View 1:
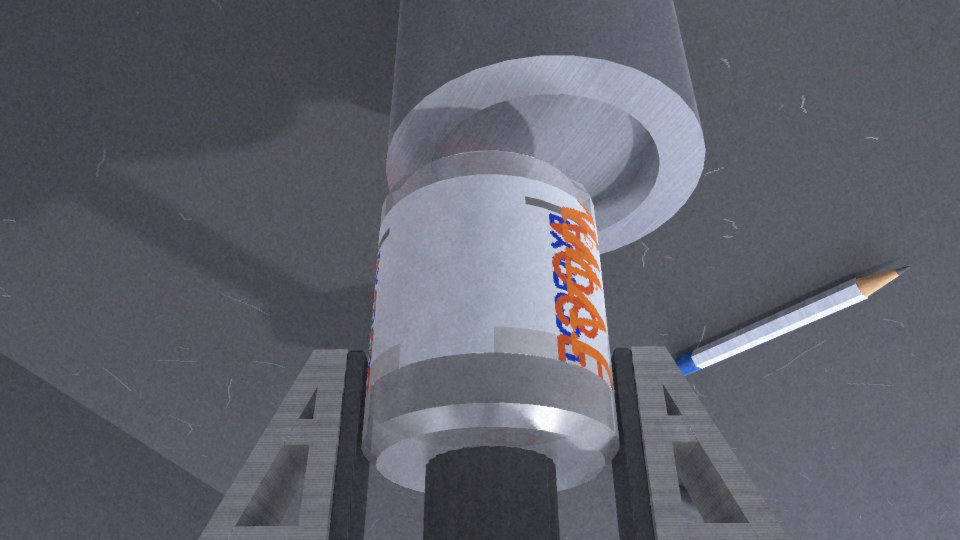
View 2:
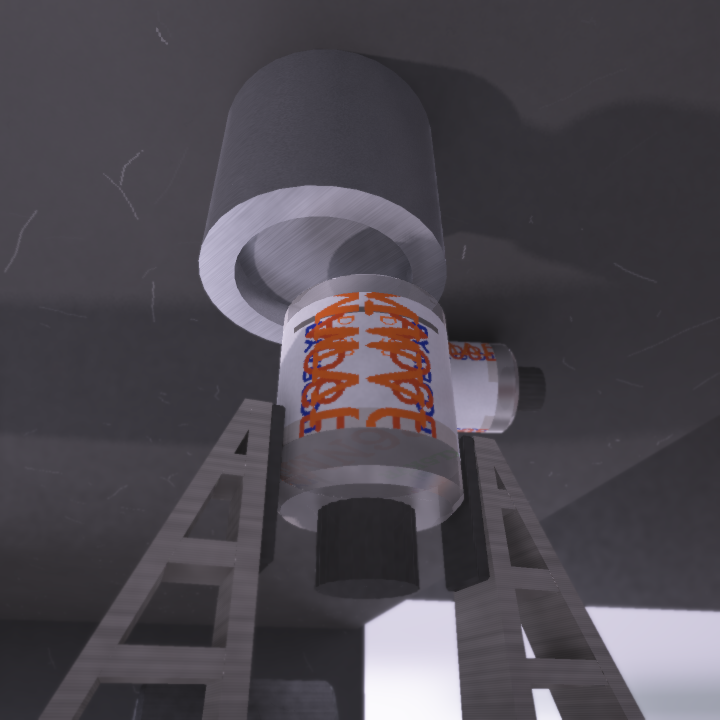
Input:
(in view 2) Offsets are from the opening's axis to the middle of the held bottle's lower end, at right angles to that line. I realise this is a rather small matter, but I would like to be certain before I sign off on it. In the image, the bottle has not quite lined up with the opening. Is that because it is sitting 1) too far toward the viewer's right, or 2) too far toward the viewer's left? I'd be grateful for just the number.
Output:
1
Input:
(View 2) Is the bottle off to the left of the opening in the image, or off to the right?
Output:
It's off to the right.
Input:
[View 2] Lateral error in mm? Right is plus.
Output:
8 mm
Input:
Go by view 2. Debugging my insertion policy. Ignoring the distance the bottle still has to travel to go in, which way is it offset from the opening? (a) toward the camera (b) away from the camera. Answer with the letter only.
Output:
b
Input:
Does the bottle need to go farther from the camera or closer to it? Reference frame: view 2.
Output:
Closer to the camera, by 3 mm.
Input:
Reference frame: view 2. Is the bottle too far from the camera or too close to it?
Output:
Too far from the camera, by 3 mm.
